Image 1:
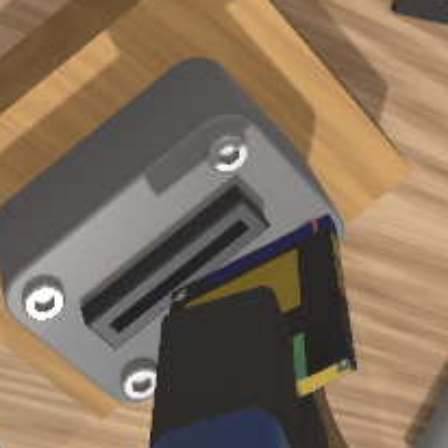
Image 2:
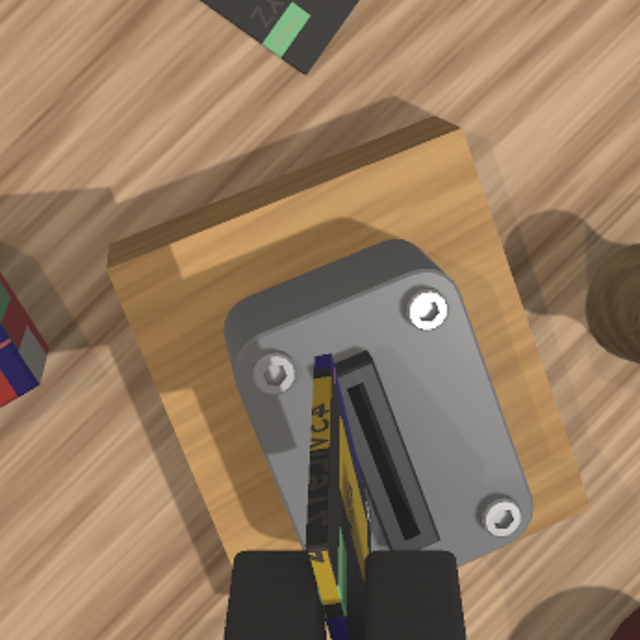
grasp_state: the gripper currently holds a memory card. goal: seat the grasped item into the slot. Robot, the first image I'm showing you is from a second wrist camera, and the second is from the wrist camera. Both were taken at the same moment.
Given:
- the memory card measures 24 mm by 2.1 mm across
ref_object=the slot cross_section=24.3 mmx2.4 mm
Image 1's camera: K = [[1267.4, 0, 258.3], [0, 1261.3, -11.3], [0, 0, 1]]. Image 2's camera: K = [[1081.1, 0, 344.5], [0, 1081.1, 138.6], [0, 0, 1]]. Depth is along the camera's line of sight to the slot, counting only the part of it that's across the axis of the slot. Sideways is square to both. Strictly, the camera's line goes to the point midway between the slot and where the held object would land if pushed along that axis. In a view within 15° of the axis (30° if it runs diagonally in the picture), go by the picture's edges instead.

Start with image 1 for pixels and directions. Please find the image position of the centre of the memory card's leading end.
(253, 258)
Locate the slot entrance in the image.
(179, 276)
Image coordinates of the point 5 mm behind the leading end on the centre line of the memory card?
(253, 278)
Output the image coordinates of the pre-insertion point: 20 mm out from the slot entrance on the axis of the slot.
(215, 368)
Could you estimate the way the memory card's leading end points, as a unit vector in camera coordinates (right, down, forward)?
[-0.01, -0.32, 0.95]
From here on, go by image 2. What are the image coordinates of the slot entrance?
(384, 462)
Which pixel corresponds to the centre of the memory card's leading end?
(343, 434)
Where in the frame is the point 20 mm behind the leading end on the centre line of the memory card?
(342, 552)
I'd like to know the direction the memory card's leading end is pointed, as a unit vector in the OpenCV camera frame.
[0.00, -0.37, 0.93]
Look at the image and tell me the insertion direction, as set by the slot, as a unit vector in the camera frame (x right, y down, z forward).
[-0.19, -0.14, 0.97]
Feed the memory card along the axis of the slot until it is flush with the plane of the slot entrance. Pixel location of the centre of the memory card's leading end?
(326, 397)
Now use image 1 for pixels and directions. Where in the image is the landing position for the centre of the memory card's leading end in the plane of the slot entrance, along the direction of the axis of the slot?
(228, 207)
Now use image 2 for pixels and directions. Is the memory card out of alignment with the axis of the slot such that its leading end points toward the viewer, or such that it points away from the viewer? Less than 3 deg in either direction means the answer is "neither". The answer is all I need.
Toward
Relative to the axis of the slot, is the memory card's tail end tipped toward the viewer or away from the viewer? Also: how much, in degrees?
8.2 deg away
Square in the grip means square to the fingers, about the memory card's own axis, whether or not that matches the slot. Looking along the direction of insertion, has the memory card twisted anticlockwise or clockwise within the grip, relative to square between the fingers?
anticlockwise
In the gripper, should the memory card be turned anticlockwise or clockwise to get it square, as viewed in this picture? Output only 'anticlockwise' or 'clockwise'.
clockwise
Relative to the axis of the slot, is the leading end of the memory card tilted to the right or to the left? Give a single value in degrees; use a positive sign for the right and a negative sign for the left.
15.1
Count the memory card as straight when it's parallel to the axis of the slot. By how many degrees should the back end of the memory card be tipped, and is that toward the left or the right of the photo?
15.1°, toward the right.
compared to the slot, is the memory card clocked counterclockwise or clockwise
clockwise
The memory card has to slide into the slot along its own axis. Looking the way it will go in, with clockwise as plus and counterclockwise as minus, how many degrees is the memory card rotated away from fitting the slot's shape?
+7.2°
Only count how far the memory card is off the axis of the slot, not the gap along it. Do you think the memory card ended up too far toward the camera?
Yes
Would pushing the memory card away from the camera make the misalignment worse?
No
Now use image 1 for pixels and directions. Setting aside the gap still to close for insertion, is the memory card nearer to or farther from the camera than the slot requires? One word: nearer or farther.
nearer
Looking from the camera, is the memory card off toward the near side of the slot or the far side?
Near side
